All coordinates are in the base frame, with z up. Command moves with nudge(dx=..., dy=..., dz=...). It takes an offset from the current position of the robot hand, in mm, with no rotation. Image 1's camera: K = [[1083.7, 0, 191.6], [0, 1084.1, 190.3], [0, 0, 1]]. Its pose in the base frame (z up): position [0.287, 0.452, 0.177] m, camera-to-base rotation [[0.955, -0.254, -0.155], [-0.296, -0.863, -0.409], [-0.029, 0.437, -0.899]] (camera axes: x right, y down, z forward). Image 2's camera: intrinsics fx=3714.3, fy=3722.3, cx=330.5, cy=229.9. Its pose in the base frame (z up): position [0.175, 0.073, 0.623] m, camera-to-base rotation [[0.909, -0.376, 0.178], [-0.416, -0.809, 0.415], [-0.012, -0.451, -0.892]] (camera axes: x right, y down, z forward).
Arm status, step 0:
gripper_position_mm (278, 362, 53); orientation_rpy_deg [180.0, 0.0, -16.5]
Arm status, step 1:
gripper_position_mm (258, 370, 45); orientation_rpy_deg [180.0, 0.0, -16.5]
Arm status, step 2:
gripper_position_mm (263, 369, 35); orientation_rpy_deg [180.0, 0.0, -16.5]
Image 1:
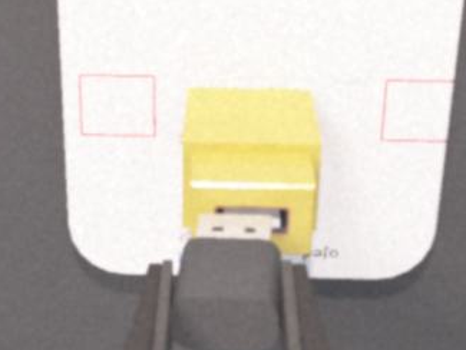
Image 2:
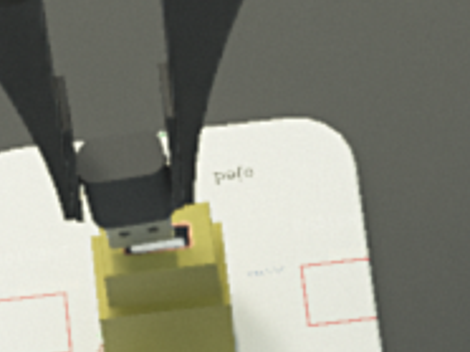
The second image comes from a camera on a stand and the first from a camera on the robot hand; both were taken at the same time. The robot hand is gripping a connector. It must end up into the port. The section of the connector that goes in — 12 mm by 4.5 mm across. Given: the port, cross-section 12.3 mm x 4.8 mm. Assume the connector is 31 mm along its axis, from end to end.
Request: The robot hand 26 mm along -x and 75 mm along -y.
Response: nudge(dx=-26, dy=-75, dz=0)
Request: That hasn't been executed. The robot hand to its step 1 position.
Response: nudge(dx=-5, dy=1, dz=10)
